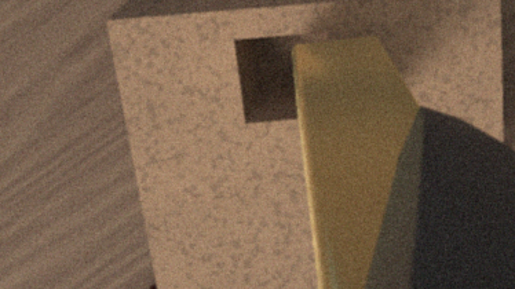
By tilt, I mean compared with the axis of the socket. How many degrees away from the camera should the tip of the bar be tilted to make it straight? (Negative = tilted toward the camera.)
-6°
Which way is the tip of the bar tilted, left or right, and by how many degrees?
Left, 6 degrees
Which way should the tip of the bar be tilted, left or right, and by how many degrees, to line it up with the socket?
Right, 6 degrees
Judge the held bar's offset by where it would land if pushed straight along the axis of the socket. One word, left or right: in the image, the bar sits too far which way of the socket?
right
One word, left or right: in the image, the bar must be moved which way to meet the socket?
left
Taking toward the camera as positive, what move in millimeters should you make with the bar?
-2 mm
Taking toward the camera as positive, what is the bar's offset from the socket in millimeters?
2 mm
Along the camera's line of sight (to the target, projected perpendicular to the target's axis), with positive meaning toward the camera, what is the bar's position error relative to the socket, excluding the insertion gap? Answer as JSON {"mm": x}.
{"mm": 2}
